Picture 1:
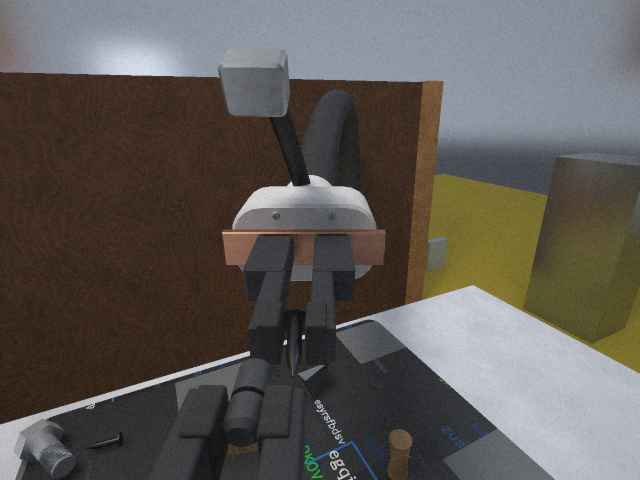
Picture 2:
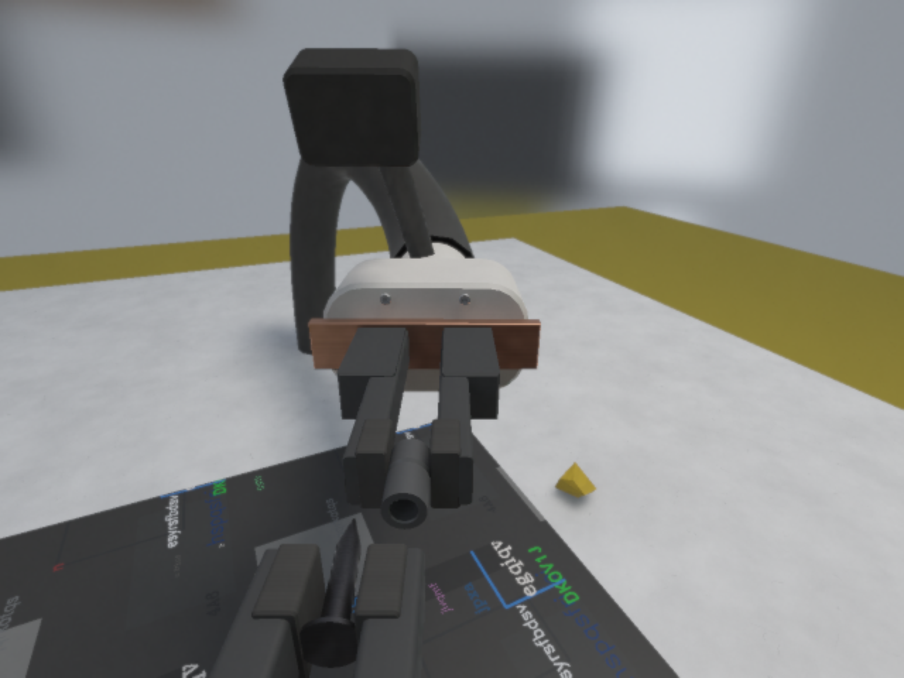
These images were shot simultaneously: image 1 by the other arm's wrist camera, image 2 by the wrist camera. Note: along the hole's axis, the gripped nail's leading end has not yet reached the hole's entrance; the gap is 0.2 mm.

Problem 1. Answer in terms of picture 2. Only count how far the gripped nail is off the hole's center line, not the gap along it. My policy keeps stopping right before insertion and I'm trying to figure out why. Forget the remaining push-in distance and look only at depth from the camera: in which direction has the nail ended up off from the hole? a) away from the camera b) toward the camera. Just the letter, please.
a
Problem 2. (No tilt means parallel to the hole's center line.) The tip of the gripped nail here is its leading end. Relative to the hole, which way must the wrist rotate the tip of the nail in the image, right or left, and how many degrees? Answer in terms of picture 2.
Right, 3 degrees
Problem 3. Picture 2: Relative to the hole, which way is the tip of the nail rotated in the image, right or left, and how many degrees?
Left, 3 degrees
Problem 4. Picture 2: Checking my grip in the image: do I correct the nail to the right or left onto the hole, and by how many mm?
Right, 12 mm
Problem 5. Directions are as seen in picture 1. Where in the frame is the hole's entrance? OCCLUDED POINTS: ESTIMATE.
(256, 371)
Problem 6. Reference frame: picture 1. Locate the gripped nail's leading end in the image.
(292, 376)
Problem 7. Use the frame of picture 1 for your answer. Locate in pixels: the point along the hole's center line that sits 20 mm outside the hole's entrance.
(265, 333)
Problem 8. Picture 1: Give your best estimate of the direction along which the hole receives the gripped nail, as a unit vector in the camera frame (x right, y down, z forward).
[0.00, 0.39, -0.92]
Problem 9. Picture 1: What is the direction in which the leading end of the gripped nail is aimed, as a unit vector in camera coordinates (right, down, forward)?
[0.05, 0.39, -0.92]
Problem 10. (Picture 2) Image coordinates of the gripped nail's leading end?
(354, 519)
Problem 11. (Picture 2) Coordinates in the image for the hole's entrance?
(404, 511)
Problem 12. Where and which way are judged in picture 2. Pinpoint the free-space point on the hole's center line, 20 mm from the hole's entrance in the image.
(395, 581)
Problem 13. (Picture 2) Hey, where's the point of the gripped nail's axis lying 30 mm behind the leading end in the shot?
(331, 637)
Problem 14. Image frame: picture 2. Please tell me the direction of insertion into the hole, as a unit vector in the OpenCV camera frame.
[-0.01, -0.39, 0.92]
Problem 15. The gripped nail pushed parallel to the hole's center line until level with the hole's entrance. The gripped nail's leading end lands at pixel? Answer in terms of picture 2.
(354, 519)
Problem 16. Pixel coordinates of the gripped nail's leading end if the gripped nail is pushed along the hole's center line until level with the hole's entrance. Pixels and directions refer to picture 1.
(292, 377)
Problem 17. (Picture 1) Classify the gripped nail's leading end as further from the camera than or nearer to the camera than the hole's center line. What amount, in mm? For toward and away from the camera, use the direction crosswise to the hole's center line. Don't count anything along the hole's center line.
0 mm
